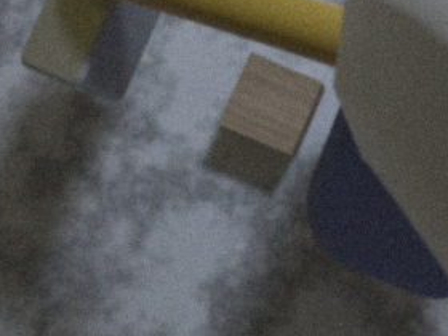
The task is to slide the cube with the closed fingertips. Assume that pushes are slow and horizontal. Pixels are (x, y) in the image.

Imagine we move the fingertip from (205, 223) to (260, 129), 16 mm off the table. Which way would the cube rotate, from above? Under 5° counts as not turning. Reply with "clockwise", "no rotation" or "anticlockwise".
no rotation

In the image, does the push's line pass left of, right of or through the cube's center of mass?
Through it

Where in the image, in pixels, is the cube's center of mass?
(273, 106)

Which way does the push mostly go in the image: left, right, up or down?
up
